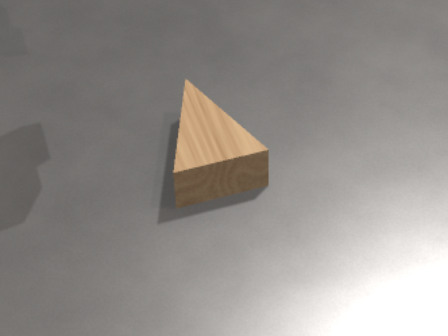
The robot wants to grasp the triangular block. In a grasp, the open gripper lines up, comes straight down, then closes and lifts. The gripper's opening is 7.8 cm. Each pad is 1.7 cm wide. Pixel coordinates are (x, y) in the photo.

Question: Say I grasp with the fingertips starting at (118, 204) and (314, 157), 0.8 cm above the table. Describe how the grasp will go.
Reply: It's held firmly, and lifts cleanly.
